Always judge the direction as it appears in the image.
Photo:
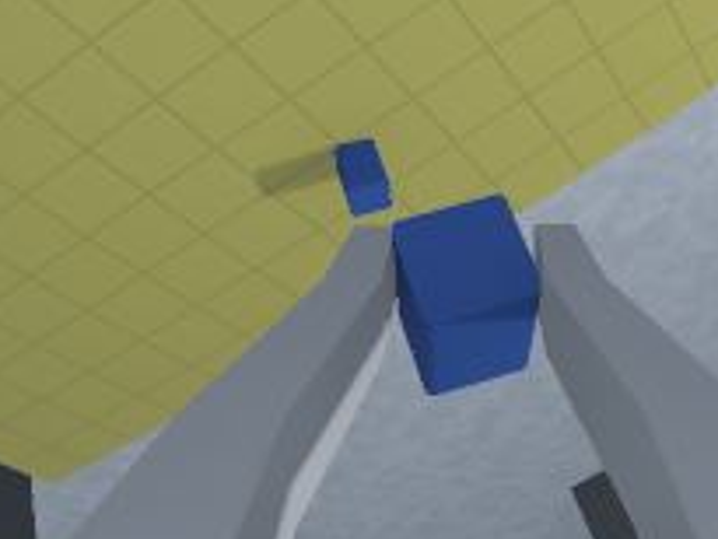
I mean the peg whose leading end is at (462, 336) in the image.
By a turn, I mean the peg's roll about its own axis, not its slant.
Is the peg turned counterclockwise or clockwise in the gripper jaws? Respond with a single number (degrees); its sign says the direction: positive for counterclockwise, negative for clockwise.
18
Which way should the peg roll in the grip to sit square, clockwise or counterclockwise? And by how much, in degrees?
clockwise, 18 degrees
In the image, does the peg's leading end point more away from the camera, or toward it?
away
